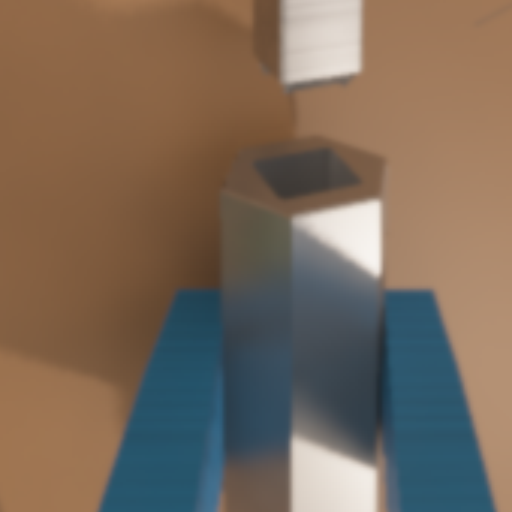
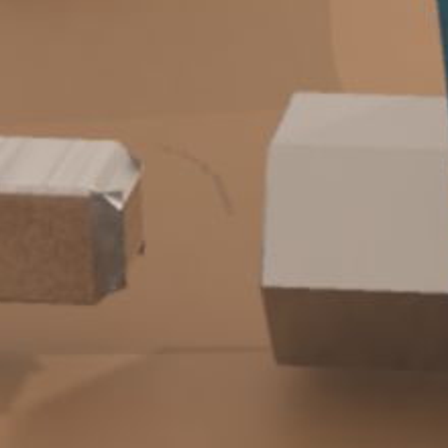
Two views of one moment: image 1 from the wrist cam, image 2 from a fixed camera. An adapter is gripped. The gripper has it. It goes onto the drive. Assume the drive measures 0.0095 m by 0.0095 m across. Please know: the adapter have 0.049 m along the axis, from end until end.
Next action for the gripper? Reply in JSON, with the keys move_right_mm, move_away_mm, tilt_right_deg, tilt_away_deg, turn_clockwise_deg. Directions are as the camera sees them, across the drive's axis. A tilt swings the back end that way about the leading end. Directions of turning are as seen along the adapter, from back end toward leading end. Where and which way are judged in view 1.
{"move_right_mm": 0.0, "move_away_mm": 0.2, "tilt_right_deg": 0, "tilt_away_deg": 0, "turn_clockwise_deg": 0}
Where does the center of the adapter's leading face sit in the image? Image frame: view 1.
(306, 172)
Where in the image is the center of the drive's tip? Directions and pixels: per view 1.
(306, 78)
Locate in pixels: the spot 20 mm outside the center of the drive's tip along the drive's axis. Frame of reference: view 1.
(305, 244)
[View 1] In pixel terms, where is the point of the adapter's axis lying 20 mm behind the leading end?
(305, 334)
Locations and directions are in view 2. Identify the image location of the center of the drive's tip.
(133, 223)
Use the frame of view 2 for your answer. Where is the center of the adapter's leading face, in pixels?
(282, 227)
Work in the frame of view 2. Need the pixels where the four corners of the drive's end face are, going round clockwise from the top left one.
(143, 154), (147, 250), (123, 294), (119, 195)
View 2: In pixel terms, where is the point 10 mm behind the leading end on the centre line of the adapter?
(418, 232)
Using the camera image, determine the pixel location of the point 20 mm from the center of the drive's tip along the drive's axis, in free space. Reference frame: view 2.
(403, 234)
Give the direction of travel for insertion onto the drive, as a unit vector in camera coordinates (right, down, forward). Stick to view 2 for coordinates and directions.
[-1.00, -0.03, 0.07]
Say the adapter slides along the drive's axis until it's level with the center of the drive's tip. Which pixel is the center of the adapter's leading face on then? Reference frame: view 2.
(133, 221)
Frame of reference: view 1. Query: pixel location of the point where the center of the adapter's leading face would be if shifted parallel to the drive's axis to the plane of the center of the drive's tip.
(306, 78)
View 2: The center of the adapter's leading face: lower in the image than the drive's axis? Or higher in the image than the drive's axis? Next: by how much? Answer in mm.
0.2 mm higher
